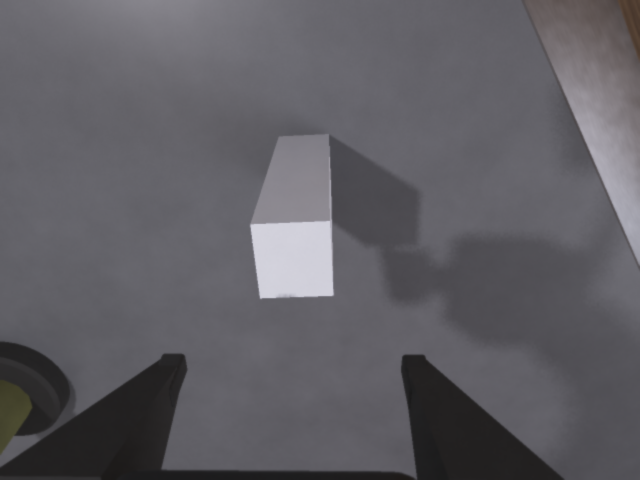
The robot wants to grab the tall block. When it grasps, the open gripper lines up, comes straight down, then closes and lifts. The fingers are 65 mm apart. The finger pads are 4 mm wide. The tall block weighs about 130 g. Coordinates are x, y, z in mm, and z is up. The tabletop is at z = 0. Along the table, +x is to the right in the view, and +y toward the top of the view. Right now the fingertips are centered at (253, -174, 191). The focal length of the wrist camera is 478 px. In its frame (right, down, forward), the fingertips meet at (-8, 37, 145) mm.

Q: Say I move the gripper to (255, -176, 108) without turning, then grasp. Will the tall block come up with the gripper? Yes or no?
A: Yes

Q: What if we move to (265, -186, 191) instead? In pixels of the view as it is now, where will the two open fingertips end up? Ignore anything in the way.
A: (230, 392) and (437, 393)

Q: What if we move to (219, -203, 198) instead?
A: (88, 447) and (291, 448)
